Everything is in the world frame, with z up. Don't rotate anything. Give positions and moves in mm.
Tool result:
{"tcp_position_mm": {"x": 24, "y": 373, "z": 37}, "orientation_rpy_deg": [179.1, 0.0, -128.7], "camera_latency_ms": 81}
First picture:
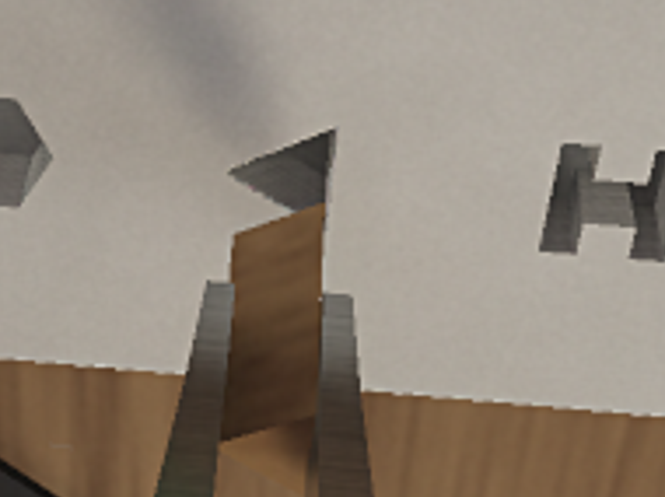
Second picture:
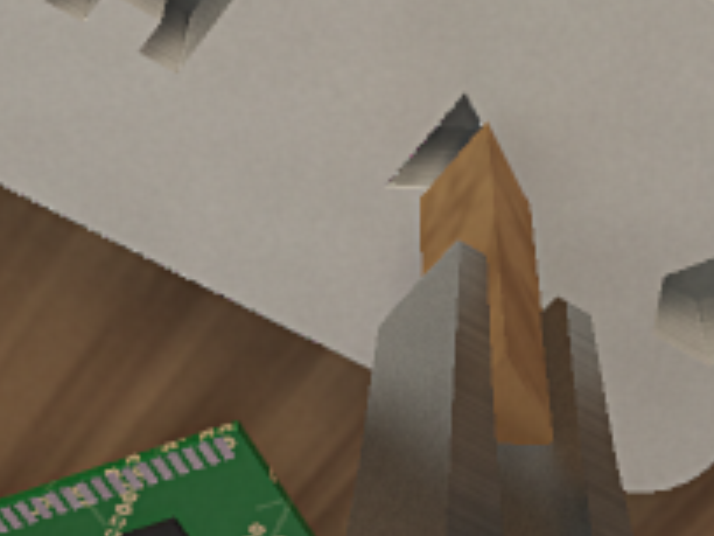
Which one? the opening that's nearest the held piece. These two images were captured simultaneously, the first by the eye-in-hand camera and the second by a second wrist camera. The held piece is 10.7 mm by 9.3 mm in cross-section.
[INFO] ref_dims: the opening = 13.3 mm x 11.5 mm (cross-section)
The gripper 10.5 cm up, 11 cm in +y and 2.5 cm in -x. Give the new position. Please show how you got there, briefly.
Now at {"x": 24, "y": 373, "z": 37}
Move by {"x": -25, "y": 110, "z": 105}
x: 24 - 25 = -1
y: 373 + 110 = 483
z: 37 + 105 = 142
=> {"x": -1, "y": 483, "z": 142}
